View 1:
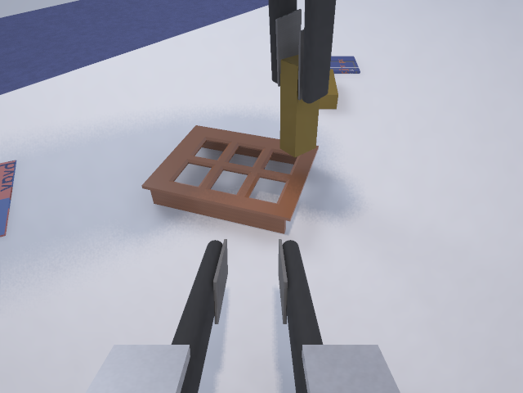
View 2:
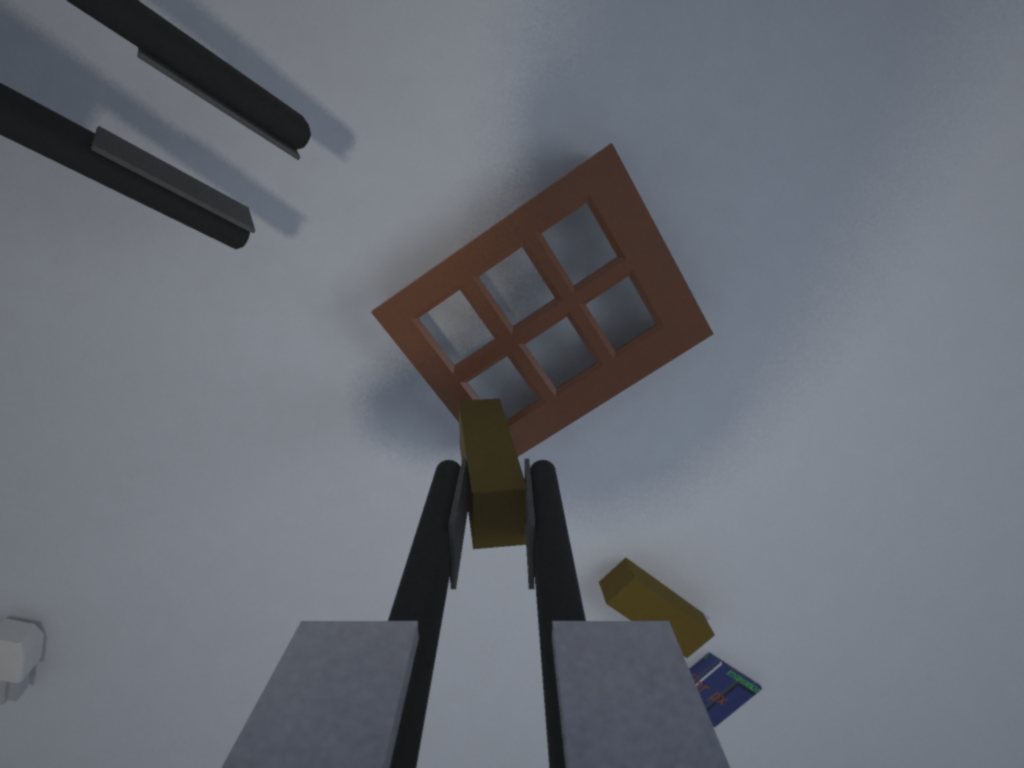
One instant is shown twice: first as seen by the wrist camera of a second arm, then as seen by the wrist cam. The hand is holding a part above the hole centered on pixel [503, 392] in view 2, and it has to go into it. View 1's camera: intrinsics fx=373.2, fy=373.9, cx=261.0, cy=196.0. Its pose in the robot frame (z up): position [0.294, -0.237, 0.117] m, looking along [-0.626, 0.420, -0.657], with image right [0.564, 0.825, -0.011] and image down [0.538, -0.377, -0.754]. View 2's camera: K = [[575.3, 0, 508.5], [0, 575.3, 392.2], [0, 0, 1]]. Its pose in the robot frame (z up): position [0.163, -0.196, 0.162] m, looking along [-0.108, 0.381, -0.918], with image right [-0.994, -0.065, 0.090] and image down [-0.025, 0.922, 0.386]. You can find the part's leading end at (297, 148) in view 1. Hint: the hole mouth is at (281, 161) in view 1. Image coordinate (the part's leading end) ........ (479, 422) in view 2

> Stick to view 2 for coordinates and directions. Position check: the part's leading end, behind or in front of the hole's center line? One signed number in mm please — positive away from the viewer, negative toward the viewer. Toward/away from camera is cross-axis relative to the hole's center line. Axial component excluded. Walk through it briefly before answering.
View 2: tip at (479, 422), hole at (503, 392)
View 1: tip at (297, 148), hole at (281, 161)
Let g be the gap along the axis, d the offset away from view 2's camera, and s the offset to the right in view 2
s ≈ -9.4 mm
In view 2 it looks 7.8 mm out along the axis: 0.39 g + 0.92 d + 0.06 s = 7.8
In view 1 it looks 7.7 mm out along the axis: 0.81 g + 0.44 d + 0.38 s = 7.7
Solving: g = 11.7 mm, d = 4.1 mm
Final answer: 4.1

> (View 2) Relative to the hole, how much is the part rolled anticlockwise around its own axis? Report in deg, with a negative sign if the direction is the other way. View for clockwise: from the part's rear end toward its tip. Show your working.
Across its tip, its midline runs from (459, 423) to (499, 421)
Matched to the hole, that would run from (462, 433) to (496, 411)
So it's rolled about 34° clockwise
Final answer: -34

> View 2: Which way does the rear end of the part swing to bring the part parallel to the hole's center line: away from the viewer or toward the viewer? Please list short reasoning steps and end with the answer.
If it were straight, the part would be seen about 26° from end-on
It's seen about 27° from end-on
Its rear end leans 27 - 26 = 1° away from the viewer, so its tip points toward the viewer
Final answer: Toward

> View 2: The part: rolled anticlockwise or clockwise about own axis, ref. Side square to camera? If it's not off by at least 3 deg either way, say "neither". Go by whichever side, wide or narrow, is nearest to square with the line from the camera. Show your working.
Across its tip, its midline runs from (459, 423) to (499, 421)
Square to the camera, that would run from (459, 426) to (499, 418)
So it's rolled about 10° clockwise
Final answer: Clockwise
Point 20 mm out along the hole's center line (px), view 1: (281, 133)
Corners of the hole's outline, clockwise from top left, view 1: (273, 150), (297, 154), (289, 172), (263, 167)
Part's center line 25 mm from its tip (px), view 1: (299, 109)
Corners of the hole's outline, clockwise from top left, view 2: (467, 383), (507, 357), (539, 401), (499, 426)
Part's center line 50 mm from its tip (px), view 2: (498, 514)
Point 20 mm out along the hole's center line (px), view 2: (508, 417)
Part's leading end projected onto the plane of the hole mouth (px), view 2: (478, 407)
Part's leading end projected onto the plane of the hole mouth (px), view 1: (296, 164)

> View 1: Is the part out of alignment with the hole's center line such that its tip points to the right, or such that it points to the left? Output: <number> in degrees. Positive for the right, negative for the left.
1
